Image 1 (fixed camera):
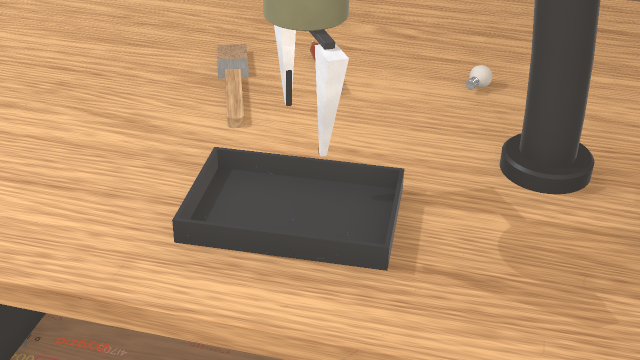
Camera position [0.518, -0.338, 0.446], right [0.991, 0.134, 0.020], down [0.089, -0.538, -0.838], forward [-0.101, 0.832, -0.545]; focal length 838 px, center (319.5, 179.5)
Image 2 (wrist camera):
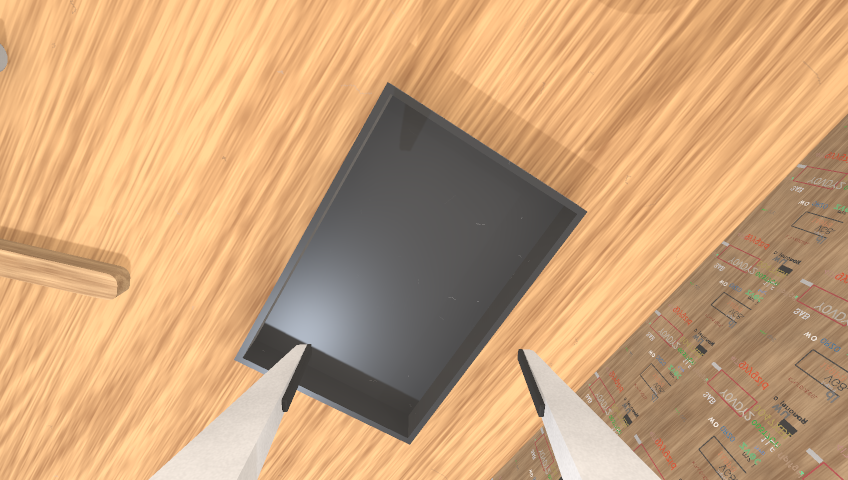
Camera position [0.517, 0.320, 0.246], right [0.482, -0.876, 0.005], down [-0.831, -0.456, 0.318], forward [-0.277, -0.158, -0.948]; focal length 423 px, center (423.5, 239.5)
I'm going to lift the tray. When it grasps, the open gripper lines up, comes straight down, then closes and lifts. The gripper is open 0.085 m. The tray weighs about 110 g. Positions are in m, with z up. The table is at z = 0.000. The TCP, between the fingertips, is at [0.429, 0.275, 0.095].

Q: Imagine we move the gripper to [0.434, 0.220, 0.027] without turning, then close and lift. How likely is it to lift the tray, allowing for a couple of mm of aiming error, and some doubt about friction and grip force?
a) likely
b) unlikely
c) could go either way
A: b
